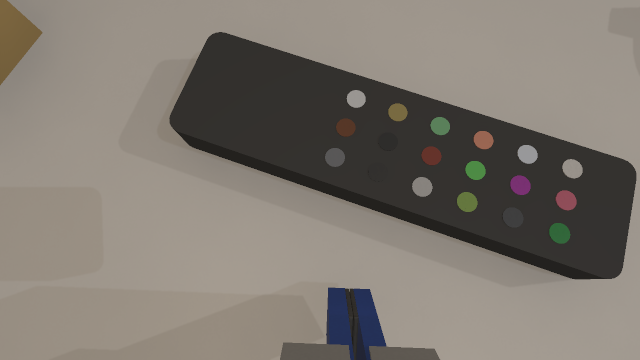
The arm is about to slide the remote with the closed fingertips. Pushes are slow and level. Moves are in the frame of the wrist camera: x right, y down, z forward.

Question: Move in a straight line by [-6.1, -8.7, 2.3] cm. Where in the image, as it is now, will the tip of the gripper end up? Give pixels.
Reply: [188, 68]

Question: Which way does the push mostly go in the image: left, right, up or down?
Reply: up

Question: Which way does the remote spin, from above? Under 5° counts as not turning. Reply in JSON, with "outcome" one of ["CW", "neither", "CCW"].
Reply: {"outcome": "CW"}

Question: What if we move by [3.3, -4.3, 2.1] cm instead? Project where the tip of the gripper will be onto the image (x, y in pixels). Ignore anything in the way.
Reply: [429, 182]

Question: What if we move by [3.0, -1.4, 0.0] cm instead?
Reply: [438, 270]
